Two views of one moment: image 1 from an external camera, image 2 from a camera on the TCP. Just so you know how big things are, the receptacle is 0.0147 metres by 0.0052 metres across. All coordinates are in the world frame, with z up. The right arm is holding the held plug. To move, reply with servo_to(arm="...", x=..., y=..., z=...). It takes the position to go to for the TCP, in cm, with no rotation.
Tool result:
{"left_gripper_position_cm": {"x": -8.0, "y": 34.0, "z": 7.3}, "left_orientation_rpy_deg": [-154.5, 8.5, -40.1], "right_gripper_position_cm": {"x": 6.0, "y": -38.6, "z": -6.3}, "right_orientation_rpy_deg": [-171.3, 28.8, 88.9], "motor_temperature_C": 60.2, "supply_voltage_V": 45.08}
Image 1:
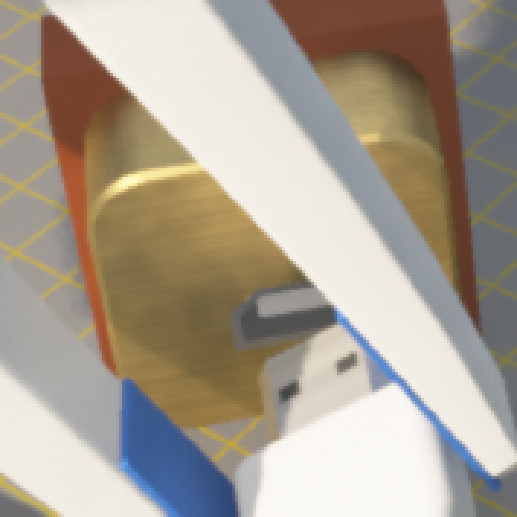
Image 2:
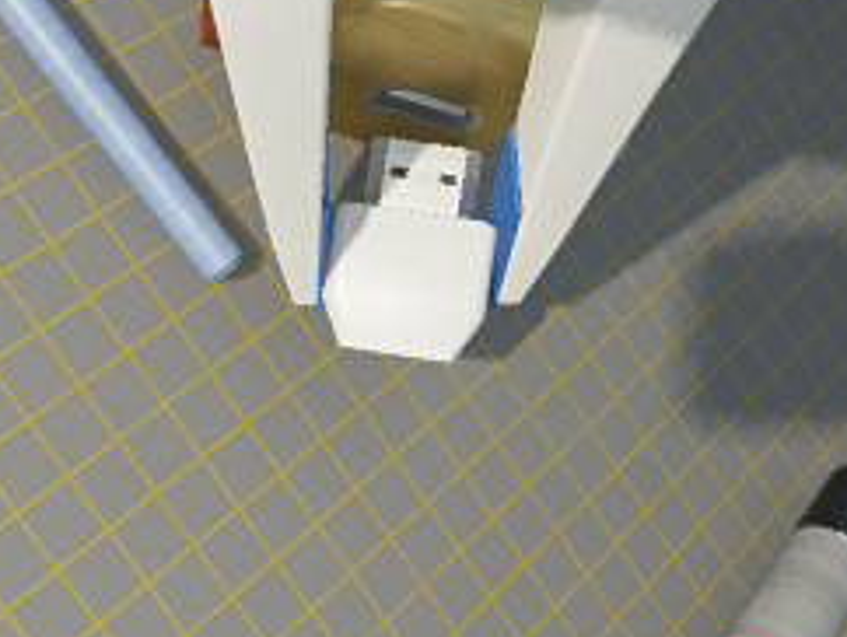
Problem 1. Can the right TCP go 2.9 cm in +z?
servo_to(arm="right", x=6.0, y=-38.6, z=-3.4)

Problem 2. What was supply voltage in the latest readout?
45.08 V
